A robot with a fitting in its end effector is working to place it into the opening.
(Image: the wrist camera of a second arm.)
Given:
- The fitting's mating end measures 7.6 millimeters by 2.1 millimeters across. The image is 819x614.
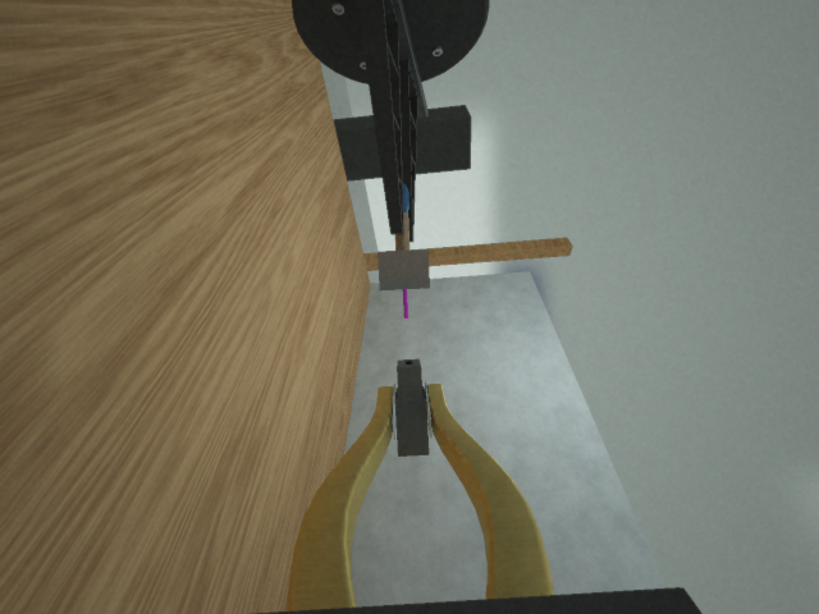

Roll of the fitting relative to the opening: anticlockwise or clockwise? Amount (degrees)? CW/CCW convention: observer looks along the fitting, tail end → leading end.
Can't tell exactly from this view: probably between 16 degrees clockwise and 20 degrees anticlockwise. A closer look or another angle would help.

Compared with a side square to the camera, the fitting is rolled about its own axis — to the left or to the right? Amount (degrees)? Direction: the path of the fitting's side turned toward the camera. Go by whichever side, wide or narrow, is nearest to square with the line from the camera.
Unclear from this view: probably between 6 degrees left and 31 degrees right. I'd look again from closer, or from another side.

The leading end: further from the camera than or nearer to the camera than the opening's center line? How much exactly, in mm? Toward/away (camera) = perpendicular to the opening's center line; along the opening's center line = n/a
Can't tell exactly from this view: somewhere between 2 mm nearer and 11 mm further. A closer look or another angle would help.

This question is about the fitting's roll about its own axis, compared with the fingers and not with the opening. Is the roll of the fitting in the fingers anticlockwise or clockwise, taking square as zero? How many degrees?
Hard to tell from this view: probably between 12 degrees clockwise and 24 degrees anticlockwise. I'd look again from closer, or from another side.

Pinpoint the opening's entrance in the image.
(408, 362)

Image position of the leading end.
(406, 318)

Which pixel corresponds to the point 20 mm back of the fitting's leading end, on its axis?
(404, 274)

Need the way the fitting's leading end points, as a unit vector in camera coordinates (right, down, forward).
[0.05, 1.00, 0.04]

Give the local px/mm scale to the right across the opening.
2.2

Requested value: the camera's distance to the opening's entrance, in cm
15.6 cm

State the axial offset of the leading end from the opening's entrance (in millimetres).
21

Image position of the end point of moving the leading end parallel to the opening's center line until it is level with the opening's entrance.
(408, 362)

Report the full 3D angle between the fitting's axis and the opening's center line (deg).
0
